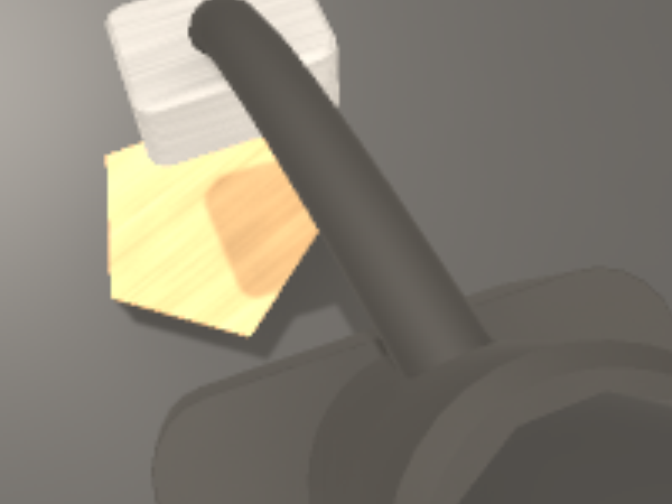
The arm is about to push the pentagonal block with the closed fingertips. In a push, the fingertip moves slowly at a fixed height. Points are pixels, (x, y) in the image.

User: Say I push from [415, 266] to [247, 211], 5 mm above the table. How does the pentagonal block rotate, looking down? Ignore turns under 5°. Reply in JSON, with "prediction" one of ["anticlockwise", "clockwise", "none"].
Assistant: {"prediction": "anticlockwise"}
